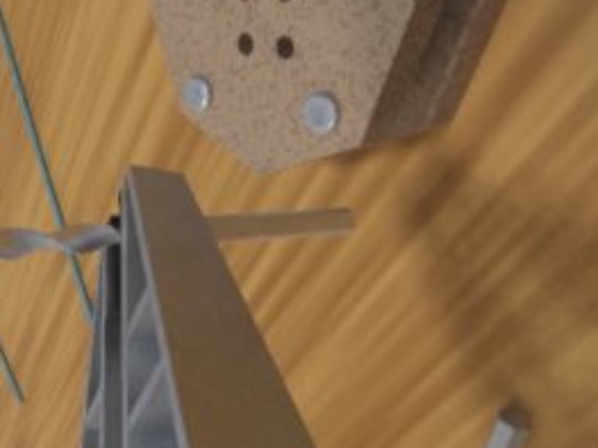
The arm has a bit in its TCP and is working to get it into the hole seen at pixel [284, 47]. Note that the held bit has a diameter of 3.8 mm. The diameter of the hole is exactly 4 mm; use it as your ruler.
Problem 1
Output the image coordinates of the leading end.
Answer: [346, 220]
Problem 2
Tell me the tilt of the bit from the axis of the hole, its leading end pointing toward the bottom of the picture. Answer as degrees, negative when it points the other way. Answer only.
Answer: 10
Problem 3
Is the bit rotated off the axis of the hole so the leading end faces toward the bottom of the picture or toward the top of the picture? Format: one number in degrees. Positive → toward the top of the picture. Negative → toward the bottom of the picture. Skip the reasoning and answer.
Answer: -10
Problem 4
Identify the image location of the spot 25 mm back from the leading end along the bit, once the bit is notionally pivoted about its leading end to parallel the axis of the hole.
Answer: [212, 263]
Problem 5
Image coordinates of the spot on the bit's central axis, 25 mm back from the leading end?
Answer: [208, 230]
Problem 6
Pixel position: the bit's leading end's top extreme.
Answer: [345, 207]
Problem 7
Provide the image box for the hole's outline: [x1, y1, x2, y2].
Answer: [275, 34, 293, 59]
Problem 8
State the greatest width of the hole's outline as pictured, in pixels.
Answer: 25
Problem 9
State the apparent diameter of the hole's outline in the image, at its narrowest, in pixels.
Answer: 18
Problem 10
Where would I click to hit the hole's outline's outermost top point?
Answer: [281, 35]
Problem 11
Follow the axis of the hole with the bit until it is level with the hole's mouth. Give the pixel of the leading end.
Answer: [392, 205]
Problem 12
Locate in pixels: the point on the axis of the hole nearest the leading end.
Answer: [238, 55]
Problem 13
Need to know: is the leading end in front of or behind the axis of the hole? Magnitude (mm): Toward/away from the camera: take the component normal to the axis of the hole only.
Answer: 14 mm in front
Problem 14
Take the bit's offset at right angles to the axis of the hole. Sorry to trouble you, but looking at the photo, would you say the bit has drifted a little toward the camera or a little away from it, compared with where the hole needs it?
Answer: toward
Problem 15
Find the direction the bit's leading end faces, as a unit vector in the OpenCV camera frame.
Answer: [0.87, -0.03, 0.50]
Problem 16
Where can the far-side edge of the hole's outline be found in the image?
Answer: [276, 50]
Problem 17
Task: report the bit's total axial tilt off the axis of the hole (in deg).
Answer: 10
